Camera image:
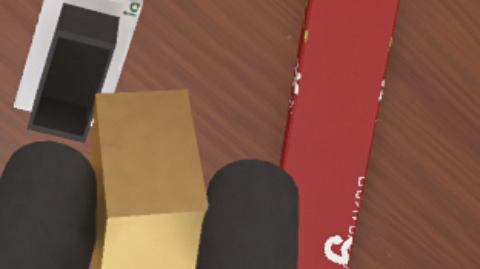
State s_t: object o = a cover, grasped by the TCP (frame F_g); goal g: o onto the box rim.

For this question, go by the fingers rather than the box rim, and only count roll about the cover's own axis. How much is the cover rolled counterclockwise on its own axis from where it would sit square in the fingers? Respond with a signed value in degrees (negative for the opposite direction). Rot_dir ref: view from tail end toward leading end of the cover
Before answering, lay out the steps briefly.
Across its leading end, its midline runs from (90,142) to (178,137)
Square in the fingers, that would run from (90,145) to (178,134)
So it's rolled about 6° clockwise
So: -6
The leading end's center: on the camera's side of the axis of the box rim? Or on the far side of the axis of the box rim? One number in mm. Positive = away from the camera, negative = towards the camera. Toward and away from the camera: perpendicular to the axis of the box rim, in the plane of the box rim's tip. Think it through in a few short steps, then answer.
Leading end at (134,139), box rim at (71,87)
Gap along the axis ≈ 10.7 mm
Pushed straight on, it lands at (137,103)
Its miss has a component of 8.3 px away from the camera
Scale that way ≈ 5.22 px/mm
Offset = 8.3 / 5.22 = 1.6 mm
So: +1.6
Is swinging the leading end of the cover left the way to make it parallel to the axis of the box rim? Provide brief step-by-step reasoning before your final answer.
Leading end at (134,139)
20 mm back along its center line: (149,251)
If it were straight, that would be at (128,220)
The difference has a component of 25.6 px right
At about 7.04 px/mm, that's 25.6 / 7.04 = 3.6 mm
Its tail end leans asin(3.6 / 20) = 10° that way, so its leading end points left
So: No
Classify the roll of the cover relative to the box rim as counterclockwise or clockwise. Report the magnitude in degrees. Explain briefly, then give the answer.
Across its leading end, its midline runs from (90,142) to (178,137)
Matched to the box rim, that would run from (92,136) to (176,142)
So it's rolled about 12° counterclockwise
So: Counterclockwise, 12 degrees
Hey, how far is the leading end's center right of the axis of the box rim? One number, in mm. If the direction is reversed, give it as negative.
+11.3
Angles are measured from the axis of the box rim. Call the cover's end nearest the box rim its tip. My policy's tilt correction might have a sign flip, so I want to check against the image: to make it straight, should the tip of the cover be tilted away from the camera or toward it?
The tip should be tilted away from the camera.
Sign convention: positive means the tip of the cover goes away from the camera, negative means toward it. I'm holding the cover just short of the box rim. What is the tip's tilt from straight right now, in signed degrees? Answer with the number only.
-18
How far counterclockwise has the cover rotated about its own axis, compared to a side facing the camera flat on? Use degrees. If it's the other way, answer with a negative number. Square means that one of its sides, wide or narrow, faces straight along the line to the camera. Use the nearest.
-9
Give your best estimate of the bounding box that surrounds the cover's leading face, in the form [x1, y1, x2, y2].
[86, 87, 186, 187]
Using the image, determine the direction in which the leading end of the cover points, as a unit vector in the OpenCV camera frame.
[-0.19, -0.62, 0.76]
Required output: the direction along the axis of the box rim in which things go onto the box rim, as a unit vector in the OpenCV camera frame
[-0.07, -0.34, 0.94]
